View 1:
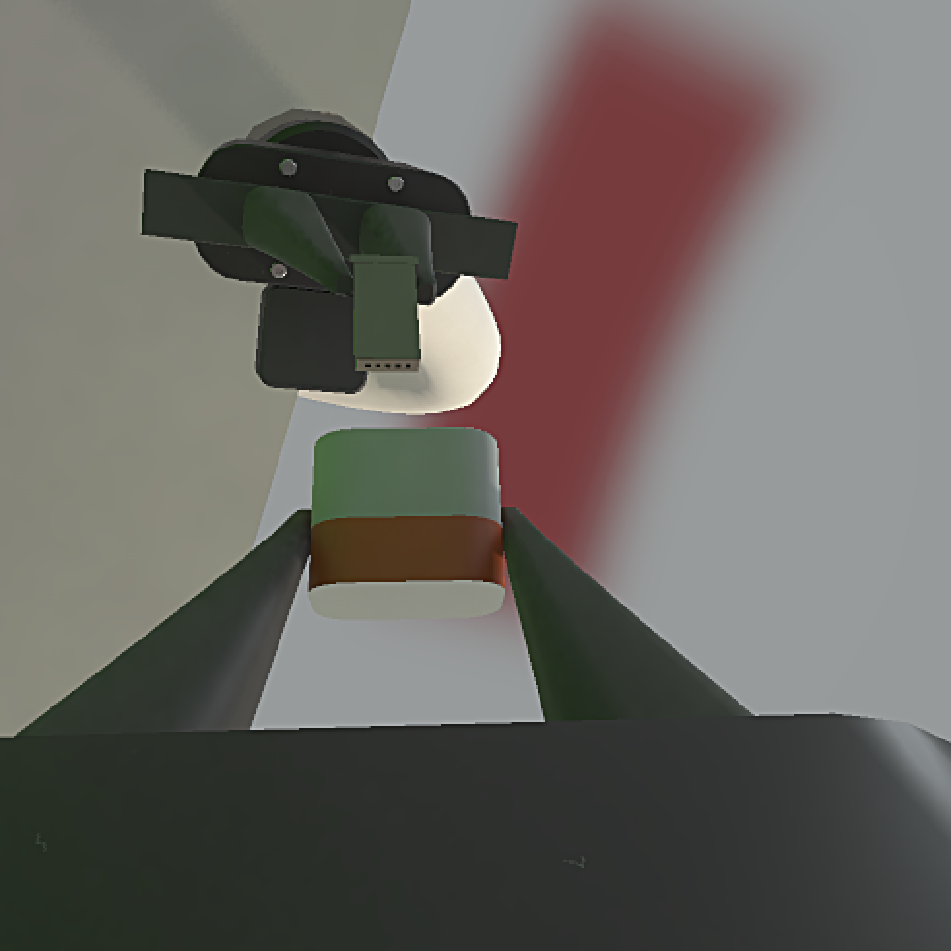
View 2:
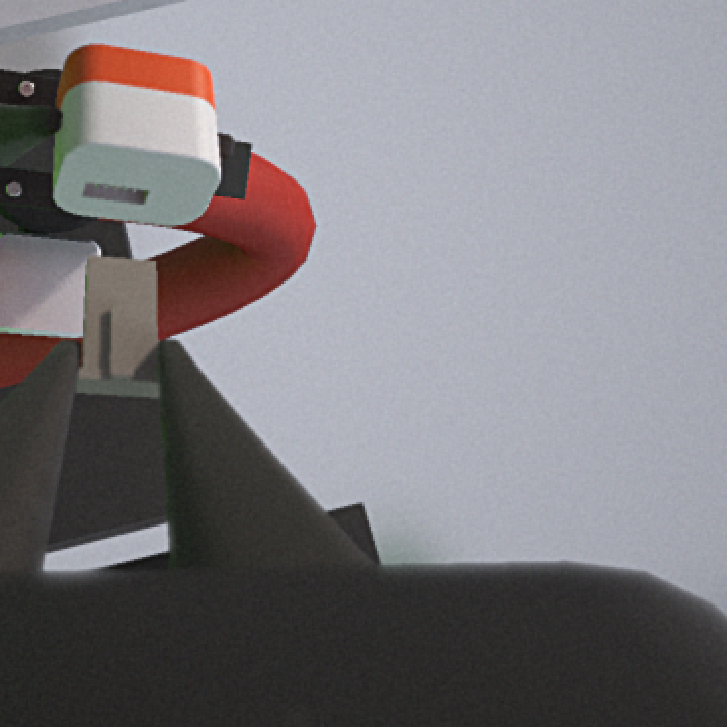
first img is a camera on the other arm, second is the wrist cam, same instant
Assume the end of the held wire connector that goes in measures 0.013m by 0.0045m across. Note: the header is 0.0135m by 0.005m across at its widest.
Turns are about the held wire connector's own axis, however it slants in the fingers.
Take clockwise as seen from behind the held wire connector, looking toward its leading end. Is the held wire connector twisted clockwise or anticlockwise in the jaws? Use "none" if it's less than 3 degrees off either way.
clockwise

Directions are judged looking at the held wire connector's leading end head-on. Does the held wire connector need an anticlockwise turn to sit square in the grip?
no
